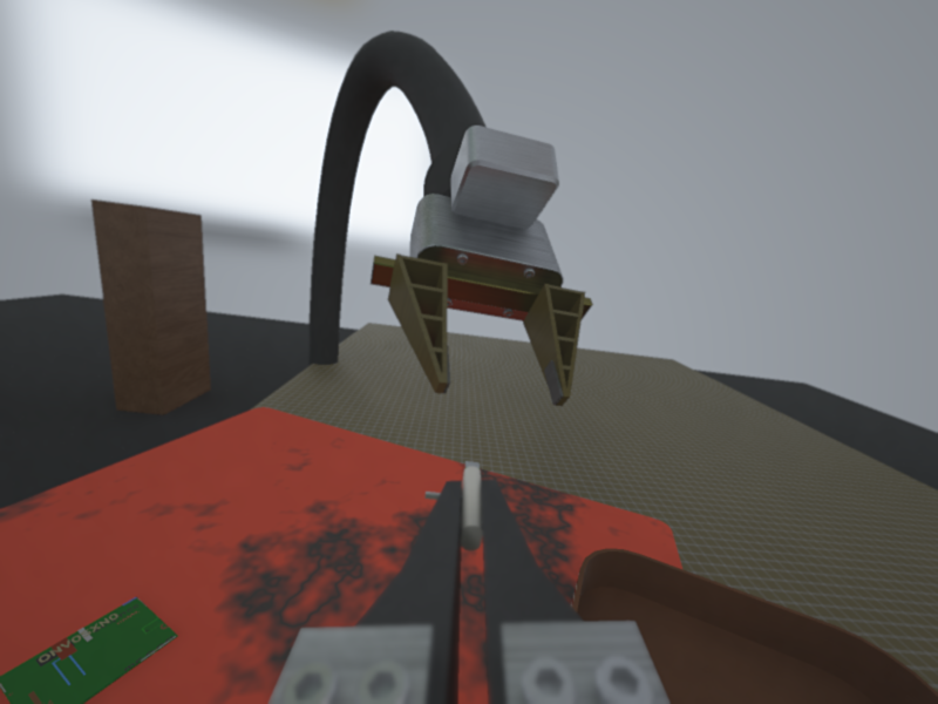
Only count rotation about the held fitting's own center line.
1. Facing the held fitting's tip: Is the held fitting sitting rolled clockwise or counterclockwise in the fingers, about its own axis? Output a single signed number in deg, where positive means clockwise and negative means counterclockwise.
-9
